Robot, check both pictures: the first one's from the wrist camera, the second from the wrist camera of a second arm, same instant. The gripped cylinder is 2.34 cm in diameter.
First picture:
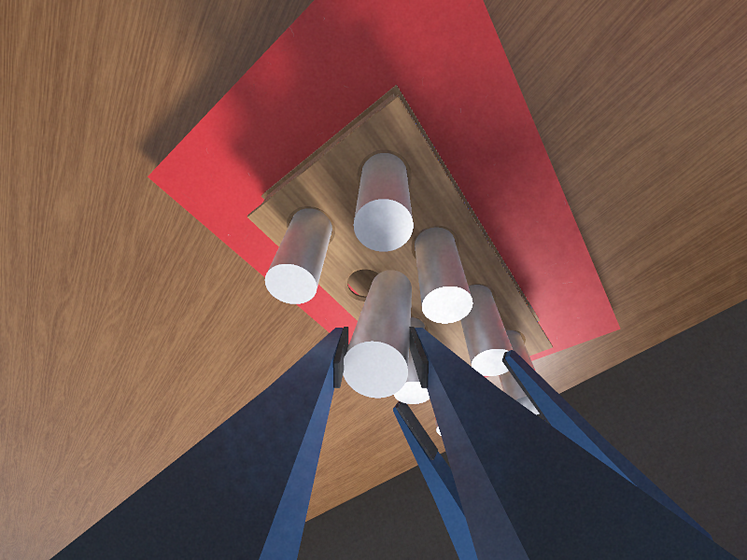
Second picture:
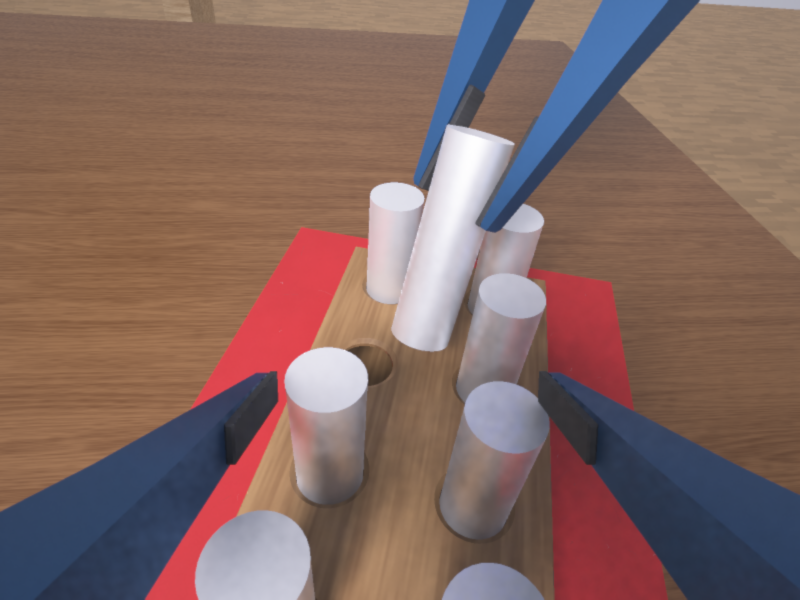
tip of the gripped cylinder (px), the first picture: [391, 289]
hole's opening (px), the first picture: [365, 285]
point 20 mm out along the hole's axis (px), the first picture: [363, 306]
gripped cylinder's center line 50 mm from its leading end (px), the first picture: [382, 331]
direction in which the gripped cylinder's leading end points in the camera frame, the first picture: [0.12, -0.34, 0.93]
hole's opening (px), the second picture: [365, 361]
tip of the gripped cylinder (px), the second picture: [420, 334]
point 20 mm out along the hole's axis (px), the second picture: [366, 328]
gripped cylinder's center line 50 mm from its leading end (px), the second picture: [456, 215]
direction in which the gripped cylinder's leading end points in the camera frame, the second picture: [-0.24, 0.88, 0.42]
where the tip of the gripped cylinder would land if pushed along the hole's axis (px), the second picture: [415, 368]
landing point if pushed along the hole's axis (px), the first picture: [391, 268]
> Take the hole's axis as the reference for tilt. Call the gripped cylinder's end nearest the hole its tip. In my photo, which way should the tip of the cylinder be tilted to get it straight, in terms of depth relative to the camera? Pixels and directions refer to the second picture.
Away from the camera
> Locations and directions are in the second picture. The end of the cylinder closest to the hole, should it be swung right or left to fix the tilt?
It should be swung right.
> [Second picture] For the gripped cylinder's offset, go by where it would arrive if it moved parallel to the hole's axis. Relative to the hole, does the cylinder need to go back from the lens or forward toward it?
Back from the lens, 1 mm.
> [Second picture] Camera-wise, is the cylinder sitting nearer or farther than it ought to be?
nearer
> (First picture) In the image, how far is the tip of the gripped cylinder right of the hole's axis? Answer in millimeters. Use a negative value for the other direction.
16
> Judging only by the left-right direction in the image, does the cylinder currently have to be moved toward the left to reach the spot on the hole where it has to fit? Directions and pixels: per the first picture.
Yes
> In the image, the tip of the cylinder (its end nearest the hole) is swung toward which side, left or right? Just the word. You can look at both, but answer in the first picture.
right
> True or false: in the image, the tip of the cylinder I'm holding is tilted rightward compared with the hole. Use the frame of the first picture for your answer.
True
